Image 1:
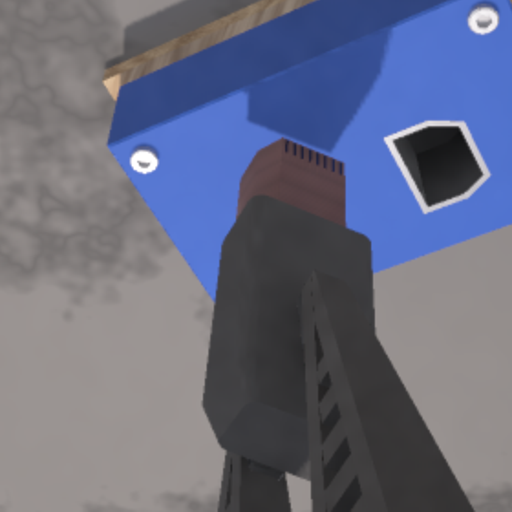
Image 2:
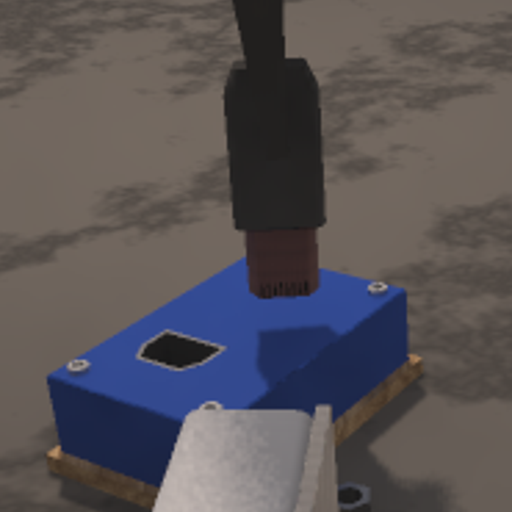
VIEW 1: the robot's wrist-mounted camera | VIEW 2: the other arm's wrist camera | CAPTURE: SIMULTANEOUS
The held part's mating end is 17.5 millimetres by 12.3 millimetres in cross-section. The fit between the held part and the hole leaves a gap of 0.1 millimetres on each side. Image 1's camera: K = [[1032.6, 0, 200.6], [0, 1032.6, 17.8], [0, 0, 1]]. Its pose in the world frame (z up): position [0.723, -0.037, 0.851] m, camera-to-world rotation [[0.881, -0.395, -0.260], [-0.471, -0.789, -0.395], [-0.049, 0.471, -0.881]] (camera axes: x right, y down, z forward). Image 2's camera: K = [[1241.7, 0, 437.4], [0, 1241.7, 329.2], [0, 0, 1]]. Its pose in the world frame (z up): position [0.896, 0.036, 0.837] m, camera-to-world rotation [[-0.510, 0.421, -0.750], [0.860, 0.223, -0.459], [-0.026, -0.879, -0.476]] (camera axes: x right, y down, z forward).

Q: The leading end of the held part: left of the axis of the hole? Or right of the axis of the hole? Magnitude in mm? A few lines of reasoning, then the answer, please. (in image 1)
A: Leading end at [298, 172], hole at [440, 162]
Gap along the axis ≈ 11.7 mm
Pushed straight in, it lands at [296, 135]
Its miss has a component of 138.0 px left
Scale that way ≈ 5.29 px/mm
Offset = 138.0 / 5.29 = 26.1 mm
Answer: 26.1 mm left
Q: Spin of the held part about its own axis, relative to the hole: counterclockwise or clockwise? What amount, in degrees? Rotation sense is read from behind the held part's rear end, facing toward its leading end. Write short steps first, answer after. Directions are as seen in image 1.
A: Across its leading end, its midline runs from [254, 154] to [341, 190]
Matched to the hole, that would run from [277, 137] to [319, 206]
So it's rolled about 38° counterclockwise
Answer: 38° counterclockwise
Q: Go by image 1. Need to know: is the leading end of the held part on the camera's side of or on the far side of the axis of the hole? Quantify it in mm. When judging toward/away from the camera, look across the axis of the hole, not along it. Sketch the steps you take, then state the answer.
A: Image 1: leading end at [298, 172], hole at [440, 162]
Image 2: leading end at [284, 288], hole at [176, 351]
Let g be the gap along the axis, d the offset away from image 1's camera, and s the offset to the right in image 1
s ≈ -26.1 mm
In image 1 it looks -3.8 mm out along the axis: 0.6 g + 0.79 d + 0.08 s = -3.8
In image 2 it looks 11.7 mm out along the axis: 0.88 g + 0.42 d - 0.23 s = 11.7
Solving: g = 11.8 mm, d = -11.1 mm
Answer: 11.1 mm to the camera's side
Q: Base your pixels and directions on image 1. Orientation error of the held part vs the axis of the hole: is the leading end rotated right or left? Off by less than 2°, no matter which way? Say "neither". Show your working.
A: Leading end at [298, 172]
50 mm back along its center line: [289, 406]
If it were straight, that would be at [311, 391]
The difference has a component of 24.7 px left
At about 7.19 px/mm, that's 24.7 / 7.19 = 3.4 mm
Its rear end leans asin(3.4 / 50) = 4° that way, so its leading end points right
Answer: right
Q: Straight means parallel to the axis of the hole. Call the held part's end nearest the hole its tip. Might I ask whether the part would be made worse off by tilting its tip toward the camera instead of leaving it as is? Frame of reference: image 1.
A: Yes
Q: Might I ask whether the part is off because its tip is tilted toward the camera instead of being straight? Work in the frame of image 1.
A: Yes
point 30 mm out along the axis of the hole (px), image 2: [160, 240]
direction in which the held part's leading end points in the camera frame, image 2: [0.01, 0.92, 0.40]
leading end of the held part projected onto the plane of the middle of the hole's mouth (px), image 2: [288, 330]
